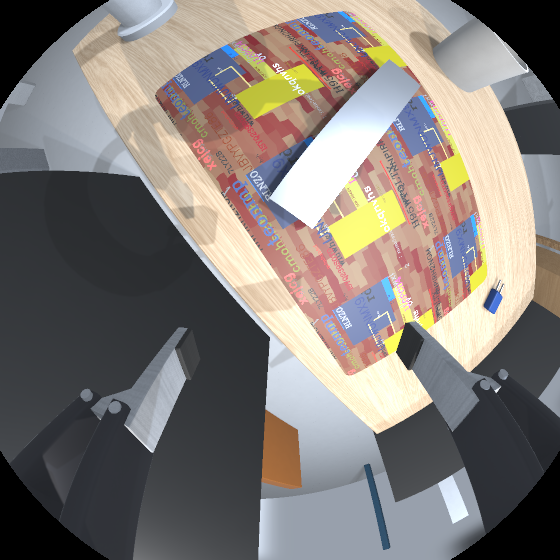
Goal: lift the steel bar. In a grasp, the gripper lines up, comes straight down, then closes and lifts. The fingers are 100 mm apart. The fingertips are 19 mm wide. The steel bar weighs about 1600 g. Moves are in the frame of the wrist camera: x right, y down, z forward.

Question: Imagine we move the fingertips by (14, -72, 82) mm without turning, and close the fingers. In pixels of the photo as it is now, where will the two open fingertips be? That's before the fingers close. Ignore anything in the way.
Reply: (250, 231) and (362, 232)

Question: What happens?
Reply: It slips out as the fingers close.

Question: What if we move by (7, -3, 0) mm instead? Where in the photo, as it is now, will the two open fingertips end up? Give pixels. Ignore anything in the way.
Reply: (209, 339) and (411, 330)

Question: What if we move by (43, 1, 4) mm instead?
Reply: (287, 348) and (449, 330)
